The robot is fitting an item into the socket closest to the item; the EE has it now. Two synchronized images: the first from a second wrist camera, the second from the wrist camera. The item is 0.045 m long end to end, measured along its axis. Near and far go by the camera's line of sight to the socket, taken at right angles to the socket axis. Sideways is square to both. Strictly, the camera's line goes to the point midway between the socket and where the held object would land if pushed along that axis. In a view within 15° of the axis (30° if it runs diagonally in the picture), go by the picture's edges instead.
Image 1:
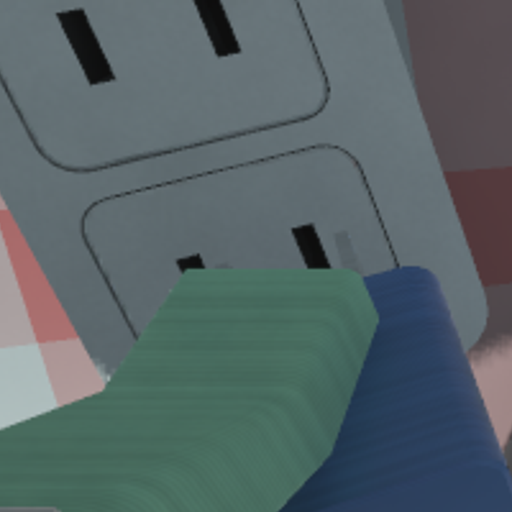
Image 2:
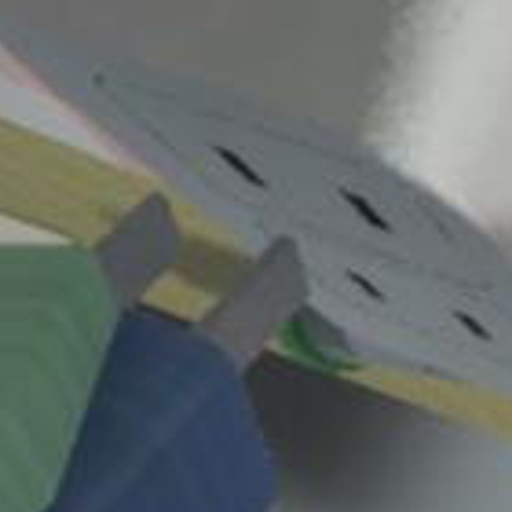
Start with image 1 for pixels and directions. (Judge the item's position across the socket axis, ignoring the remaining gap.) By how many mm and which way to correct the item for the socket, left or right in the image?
3.8 mm left
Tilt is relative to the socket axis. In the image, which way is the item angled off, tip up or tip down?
Tip up
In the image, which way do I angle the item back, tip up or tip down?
Tip down
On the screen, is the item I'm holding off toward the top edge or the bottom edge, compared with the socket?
top
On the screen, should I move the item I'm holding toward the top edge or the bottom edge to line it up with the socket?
bottom
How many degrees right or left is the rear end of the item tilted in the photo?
4° right.
